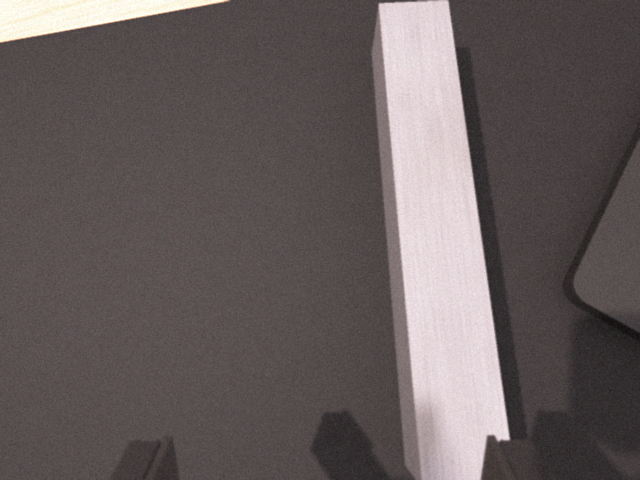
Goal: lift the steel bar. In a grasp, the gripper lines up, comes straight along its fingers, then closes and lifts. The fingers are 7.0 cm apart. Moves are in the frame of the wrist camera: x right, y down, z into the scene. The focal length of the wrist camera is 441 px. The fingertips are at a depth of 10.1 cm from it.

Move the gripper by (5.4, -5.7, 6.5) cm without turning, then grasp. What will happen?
It's held firmly, and lifts cleanly.

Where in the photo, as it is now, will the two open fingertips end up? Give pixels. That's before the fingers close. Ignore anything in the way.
(375, 224) and (561, 222)

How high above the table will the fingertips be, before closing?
2.2 cm
